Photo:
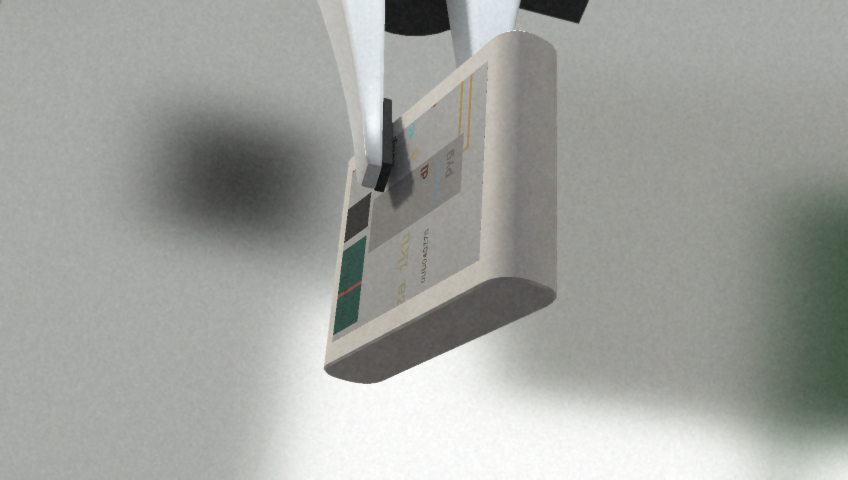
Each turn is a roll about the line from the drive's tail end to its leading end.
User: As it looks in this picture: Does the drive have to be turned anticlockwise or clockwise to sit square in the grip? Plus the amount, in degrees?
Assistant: 18° anticlockwise
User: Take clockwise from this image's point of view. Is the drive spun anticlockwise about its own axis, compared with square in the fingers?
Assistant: No
